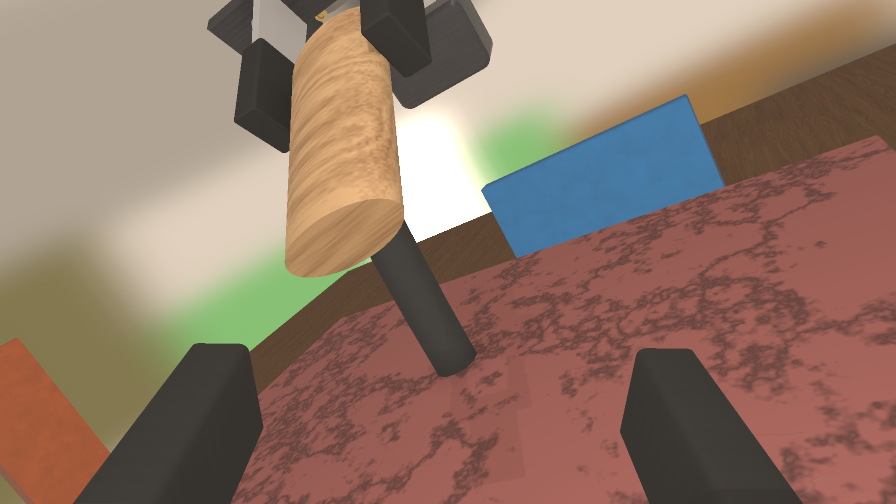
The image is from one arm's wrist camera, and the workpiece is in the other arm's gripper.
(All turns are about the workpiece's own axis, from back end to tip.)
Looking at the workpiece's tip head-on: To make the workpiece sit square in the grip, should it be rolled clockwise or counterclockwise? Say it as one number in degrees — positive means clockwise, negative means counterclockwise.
+13
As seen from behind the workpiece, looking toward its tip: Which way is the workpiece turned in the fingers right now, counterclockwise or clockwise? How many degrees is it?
13° clockwise
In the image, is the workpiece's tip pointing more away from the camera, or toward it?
toward
